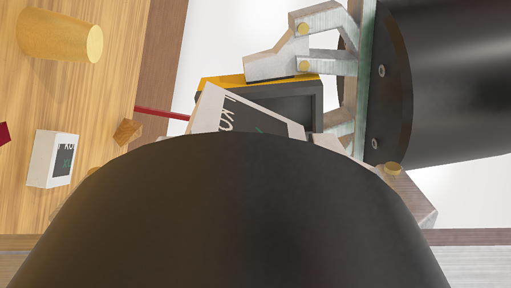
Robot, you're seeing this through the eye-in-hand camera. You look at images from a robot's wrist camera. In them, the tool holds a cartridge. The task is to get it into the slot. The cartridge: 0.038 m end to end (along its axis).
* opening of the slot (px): (261, 119)
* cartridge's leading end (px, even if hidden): (247, 119)
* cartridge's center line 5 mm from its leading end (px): (247, 125)
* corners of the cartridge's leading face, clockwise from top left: (208, 82), (300, 125), (283, 151), (194, 112)
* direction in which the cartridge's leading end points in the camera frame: [0.01, -0.55, 0.84]
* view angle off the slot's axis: 28°
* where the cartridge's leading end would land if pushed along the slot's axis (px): (248, 113)
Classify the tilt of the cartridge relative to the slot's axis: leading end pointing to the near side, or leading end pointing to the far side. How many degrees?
1° to the near side
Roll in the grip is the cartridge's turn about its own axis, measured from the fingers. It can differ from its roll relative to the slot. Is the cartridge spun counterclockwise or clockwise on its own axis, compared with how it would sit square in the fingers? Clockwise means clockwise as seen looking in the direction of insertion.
clockwise
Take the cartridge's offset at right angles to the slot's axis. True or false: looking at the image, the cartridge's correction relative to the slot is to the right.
True
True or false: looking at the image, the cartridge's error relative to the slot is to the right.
False
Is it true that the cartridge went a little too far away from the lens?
No
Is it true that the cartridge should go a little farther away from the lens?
Yes
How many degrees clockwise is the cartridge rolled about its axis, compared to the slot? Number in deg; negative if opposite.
+33
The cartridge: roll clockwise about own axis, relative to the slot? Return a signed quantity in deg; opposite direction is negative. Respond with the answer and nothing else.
+33
